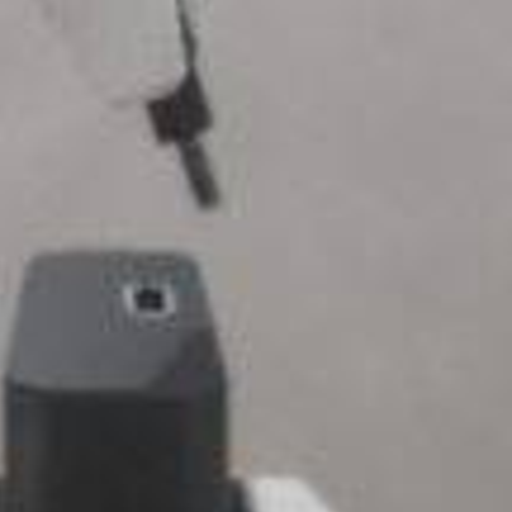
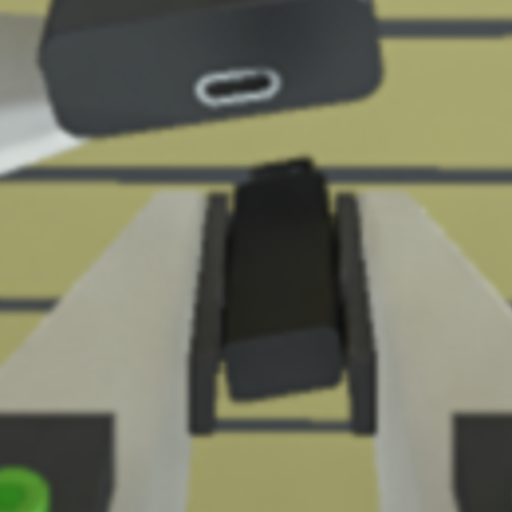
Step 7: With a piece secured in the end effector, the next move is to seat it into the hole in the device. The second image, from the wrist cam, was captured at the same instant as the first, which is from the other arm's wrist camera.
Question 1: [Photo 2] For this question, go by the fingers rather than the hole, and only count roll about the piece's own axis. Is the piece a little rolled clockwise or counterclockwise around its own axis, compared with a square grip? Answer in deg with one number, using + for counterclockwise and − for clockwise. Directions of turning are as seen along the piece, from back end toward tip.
10
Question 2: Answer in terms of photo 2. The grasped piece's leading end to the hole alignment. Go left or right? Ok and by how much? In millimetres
left, 5 mm
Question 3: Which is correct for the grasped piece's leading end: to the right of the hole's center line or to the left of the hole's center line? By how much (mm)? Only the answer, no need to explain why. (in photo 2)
right, 5 mm
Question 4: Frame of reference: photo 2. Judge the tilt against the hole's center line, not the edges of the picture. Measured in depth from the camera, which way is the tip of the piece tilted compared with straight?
Away from the camera
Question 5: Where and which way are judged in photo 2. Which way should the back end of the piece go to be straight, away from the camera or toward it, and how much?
Away from the camera, 19 degrees.
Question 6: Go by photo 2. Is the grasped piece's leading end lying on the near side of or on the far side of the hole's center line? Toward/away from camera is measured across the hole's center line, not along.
far side
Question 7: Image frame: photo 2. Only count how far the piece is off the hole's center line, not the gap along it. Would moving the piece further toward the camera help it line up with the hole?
Yes
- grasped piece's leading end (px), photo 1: (208, 200)
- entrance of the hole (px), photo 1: (149, 299)
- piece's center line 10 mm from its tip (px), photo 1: (173, 100)
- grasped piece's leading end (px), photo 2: (282, 168)
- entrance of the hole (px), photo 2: (238, 86)
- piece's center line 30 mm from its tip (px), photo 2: (282, 333)
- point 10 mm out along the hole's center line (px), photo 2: (238, 149)
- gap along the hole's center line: 8 mm
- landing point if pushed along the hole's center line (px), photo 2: (279, 117)
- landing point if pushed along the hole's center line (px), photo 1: (208, 286)
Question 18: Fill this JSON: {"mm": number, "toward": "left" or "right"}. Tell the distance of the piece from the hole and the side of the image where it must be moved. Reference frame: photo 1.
{"mm": 6, "toward": "left"}
